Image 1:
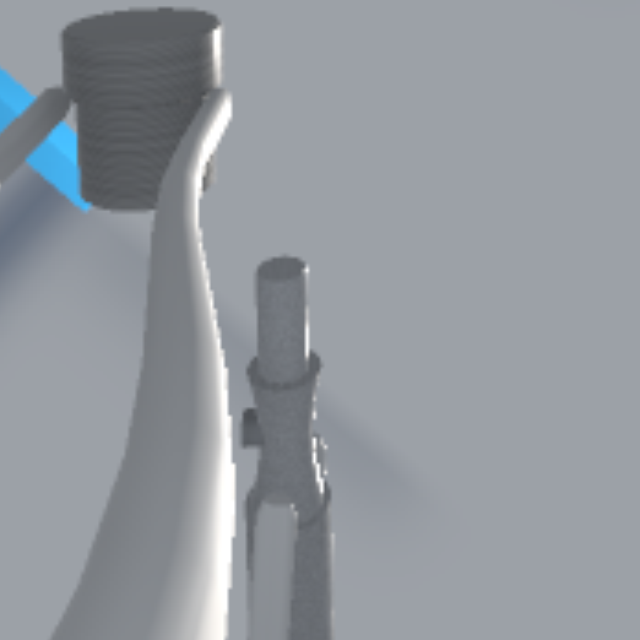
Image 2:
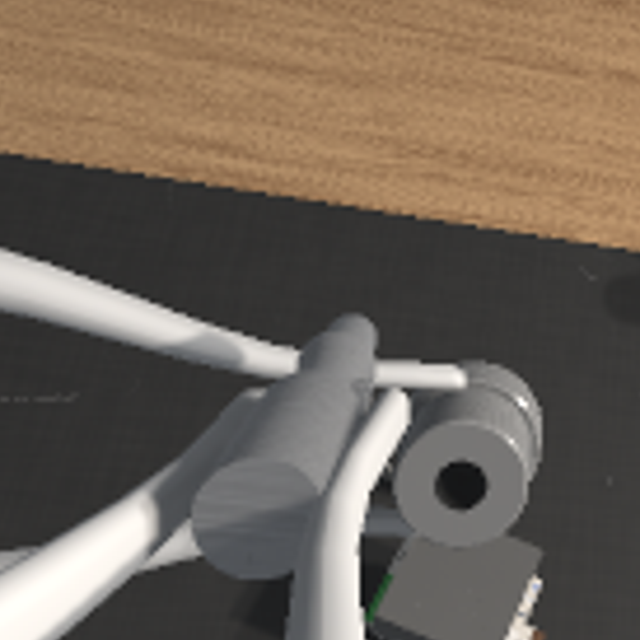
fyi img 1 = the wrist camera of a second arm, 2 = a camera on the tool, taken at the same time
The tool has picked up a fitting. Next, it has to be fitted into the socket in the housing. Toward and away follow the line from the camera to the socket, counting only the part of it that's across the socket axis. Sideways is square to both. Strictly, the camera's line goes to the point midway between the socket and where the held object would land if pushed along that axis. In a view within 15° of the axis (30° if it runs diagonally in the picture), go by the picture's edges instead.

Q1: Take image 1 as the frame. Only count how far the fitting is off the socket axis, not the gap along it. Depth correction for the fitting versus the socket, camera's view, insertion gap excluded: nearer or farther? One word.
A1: farther
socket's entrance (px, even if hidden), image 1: (148, 185)
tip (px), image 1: (281, 268)
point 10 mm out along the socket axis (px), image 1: (151, 250)
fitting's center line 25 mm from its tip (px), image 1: (286, 447)
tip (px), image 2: (352, 337)
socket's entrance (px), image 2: (461, 485)
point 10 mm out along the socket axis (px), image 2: (455, 515)
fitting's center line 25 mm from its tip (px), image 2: (321, 398)
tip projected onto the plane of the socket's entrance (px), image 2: (357, 328)
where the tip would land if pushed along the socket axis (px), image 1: (280, 234)
